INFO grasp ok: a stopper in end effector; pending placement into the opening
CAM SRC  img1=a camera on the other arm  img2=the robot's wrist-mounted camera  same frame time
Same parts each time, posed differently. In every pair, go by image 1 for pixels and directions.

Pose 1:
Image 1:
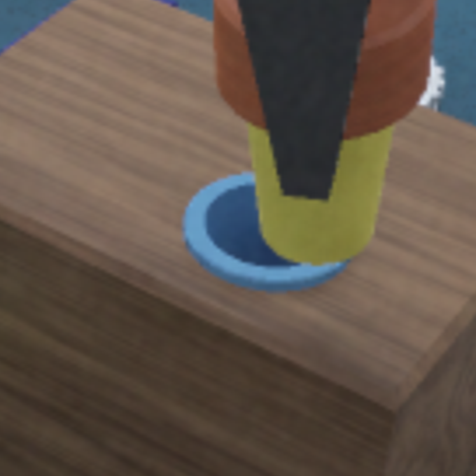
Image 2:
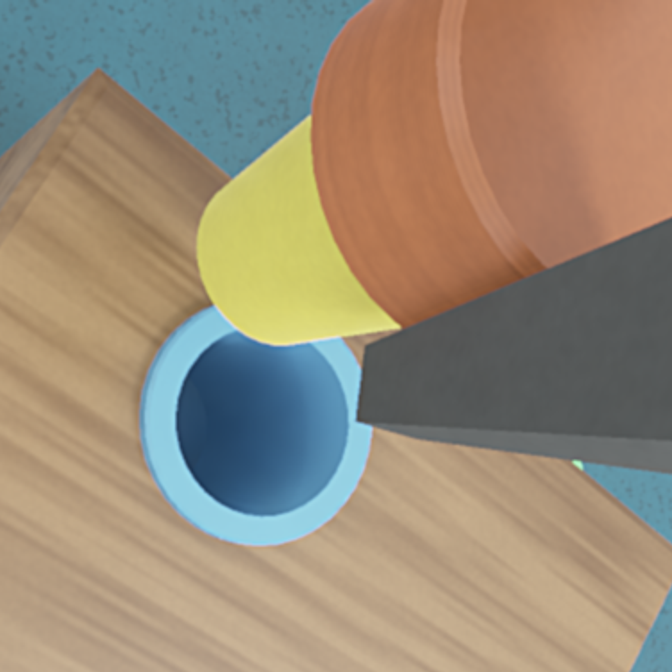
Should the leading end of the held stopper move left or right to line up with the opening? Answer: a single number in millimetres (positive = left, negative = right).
+7.1
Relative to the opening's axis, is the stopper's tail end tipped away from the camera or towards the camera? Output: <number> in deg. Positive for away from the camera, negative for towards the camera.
-7
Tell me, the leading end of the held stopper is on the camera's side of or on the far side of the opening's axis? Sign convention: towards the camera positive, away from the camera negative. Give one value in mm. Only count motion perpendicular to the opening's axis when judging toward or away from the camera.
+14.8
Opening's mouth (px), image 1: [270, 224]
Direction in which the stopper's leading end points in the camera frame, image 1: [0.09, 0.67, 0.74]

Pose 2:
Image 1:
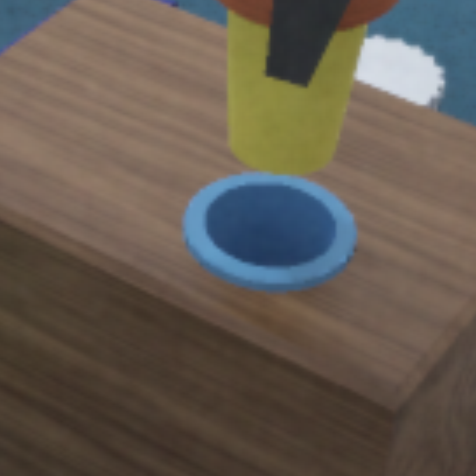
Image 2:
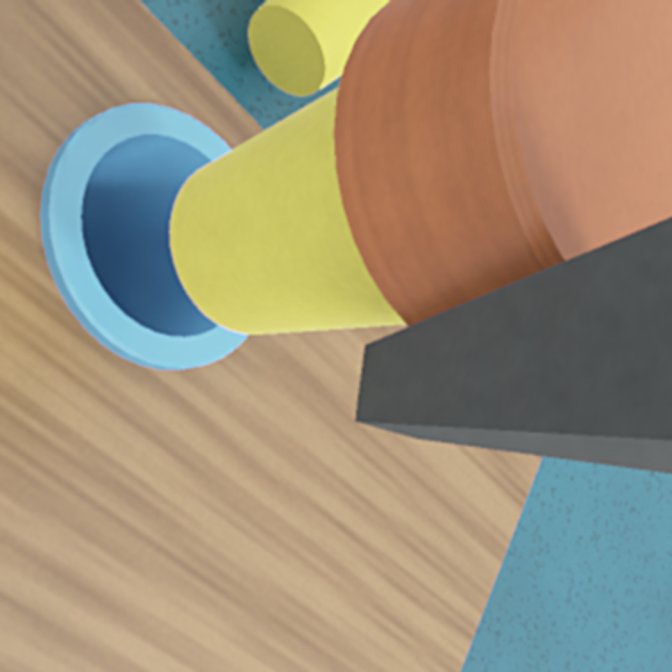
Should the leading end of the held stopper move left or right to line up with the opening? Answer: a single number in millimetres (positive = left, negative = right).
+0.3
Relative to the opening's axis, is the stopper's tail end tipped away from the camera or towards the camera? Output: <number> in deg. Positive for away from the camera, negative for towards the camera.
0
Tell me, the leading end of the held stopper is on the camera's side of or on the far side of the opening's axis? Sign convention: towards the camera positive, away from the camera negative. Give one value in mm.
-3.8
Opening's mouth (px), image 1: [270, 224]
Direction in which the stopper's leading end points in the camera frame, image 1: [-0.02, 0.75, 0.67]

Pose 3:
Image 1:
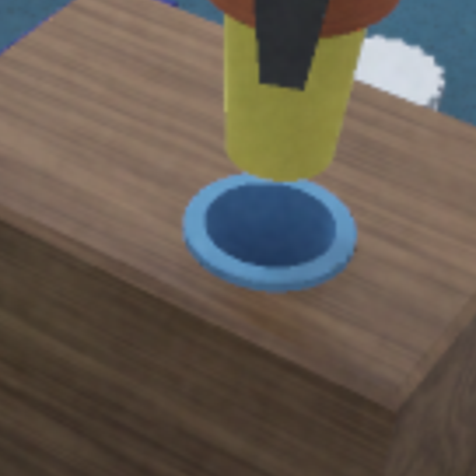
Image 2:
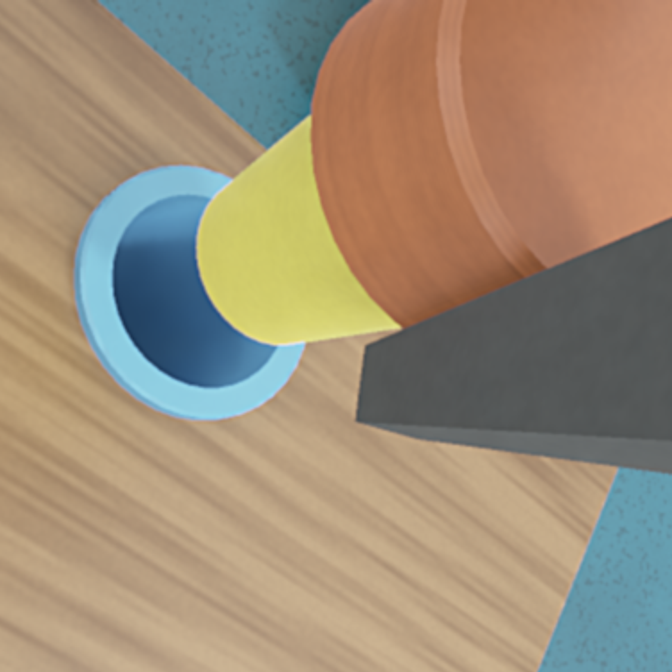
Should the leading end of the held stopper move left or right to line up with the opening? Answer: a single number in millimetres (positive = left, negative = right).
0.0
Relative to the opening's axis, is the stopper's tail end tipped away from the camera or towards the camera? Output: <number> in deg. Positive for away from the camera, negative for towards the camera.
0
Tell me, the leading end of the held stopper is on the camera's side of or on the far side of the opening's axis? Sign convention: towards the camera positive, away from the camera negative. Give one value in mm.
0.0
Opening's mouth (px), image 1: [270, 224]
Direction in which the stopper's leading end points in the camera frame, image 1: [-0.01, 0.74, 0.67]

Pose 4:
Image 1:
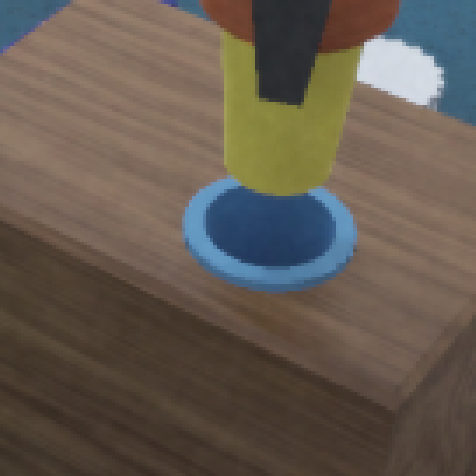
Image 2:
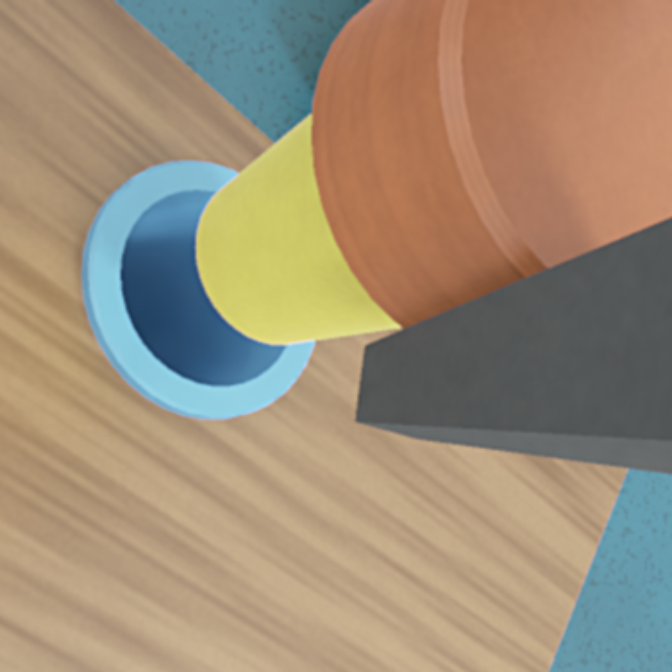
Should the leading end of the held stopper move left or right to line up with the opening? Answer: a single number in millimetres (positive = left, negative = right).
0.0
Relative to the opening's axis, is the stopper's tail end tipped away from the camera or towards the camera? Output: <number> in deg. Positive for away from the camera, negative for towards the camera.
0
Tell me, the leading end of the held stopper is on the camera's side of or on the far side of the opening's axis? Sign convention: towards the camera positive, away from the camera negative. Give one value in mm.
+0.2
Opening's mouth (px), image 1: [270, 224]
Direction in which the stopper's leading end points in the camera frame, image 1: [-0.01, 0.74, 0.67]
